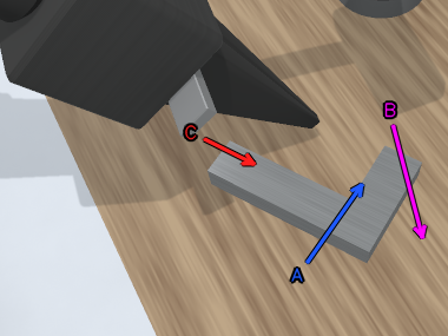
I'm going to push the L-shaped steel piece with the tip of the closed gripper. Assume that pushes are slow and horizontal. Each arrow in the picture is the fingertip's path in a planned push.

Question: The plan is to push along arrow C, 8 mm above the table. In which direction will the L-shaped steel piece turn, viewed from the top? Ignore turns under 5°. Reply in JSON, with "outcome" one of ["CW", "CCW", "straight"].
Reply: {"outcome": "straight"}
